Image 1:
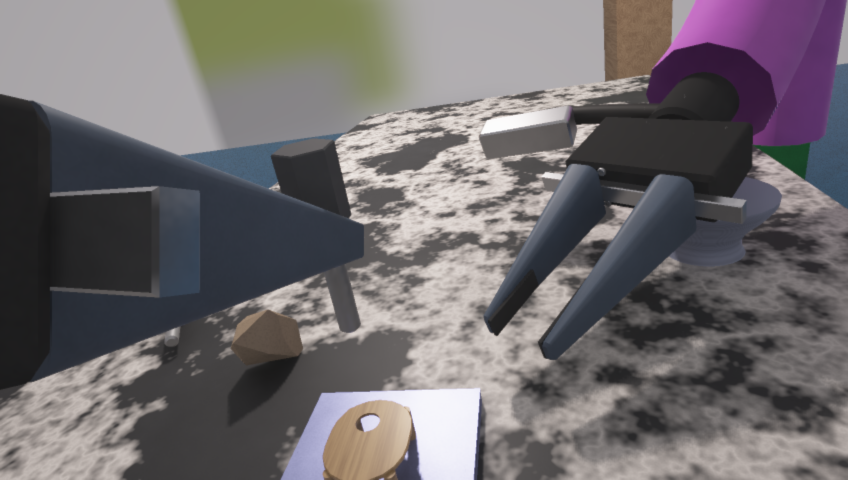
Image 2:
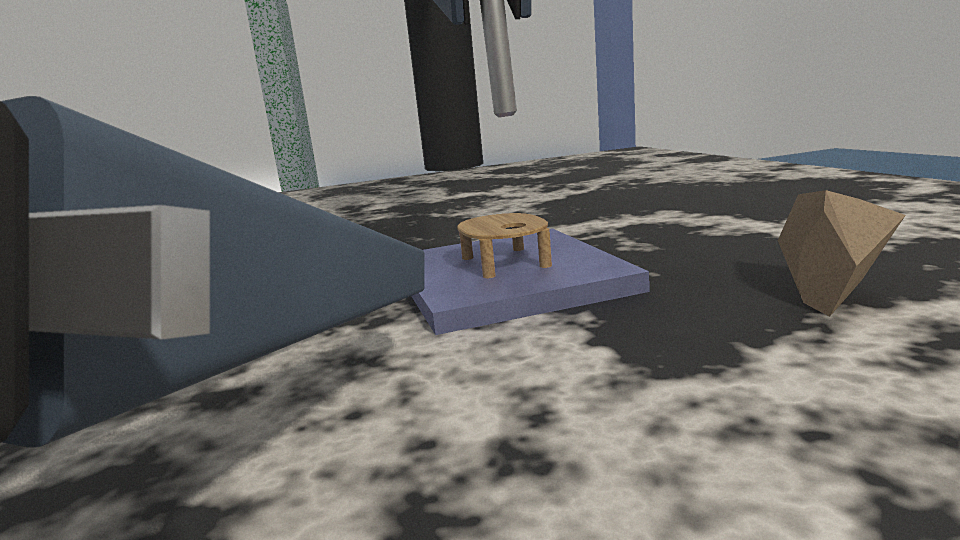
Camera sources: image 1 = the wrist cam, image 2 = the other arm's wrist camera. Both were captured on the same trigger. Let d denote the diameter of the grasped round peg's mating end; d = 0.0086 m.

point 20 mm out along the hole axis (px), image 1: (356, 384)
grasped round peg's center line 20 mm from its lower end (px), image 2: (499, 60)
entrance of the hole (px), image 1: (367, 421)
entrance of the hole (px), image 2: (513, 225)
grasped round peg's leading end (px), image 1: (350, 328)
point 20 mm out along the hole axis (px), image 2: (509, 176)
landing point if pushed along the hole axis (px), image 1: (374, 411)

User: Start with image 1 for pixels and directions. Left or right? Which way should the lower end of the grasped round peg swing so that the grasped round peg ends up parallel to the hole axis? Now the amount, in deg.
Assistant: right, 0.7 deg
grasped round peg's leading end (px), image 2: (505, 116)
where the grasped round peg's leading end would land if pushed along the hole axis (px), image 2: (515, 229)

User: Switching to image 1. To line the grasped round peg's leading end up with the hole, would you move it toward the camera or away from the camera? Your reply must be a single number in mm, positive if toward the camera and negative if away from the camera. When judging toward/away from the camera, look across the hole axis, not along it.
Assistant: 4.8

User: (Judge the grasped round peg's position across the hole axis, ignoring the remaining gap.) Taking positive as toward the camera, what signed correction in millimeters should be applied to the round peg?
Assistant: +4.8 mm

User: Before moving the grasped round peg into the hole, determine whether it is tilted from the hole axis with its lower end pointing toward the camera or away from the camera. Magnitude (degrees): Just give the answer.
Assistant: away, 2.5 deg

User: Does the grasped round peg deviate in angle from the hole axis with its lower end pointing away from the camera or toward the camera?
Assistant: away
